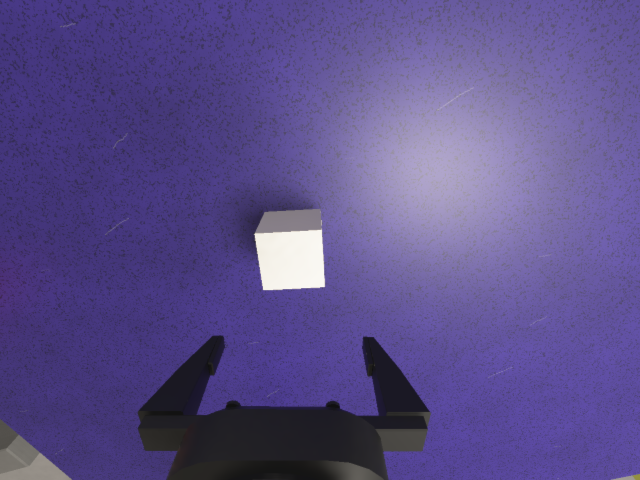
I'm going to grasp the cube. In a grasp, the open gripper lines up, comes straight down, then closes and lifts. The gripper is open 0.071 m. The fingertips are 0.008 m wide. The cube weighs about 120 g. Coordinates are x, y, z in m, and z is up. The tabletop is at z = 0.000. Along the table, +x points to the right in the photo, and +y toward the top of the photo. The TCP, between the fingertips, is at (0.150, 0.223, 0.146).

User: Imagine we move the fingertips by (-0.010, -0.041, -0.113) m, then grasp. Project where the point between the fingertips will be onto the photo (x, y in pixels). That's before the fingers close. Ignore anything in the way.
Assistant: (292, 288)

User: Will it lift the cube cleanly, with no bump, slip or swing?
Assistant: No
